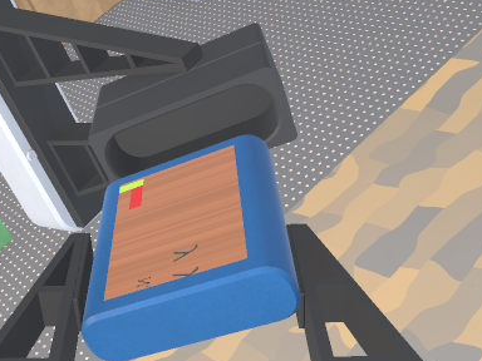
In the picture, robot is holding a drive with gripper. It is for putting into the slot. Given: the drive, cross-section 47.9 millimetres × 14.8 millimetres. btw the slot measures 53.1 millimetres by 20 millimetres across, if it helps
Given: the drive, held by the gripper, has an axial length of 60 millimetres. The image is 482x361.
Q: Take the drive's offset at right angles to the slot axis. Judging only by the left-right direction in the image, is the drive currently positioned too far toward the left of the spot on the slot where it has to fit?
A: Yes
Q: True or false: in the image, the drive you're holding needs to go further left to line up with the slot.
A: False
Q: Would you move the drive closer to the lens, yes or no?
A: Yes
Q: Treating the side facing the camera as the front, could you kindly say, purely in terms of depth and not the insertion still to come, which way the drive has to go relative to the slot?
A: Toward the front
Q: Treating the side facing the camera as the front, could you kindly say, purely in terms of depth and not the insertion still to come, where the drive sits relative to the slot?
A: Behind it
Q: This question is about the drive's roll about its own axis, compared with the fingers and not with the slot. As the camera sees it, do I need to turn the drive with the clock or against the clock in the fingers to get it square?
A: with
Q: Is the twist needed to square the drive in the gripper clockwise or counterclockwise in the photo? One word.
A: clockwise
